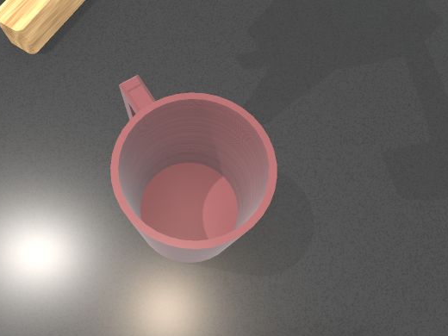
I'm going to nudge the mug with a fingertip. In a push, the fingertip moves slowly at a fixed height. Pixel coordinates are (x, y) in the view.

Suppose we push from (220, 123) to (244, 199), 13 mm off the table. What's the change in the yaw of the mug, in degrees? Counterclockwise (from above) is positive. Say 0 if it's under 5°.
-24
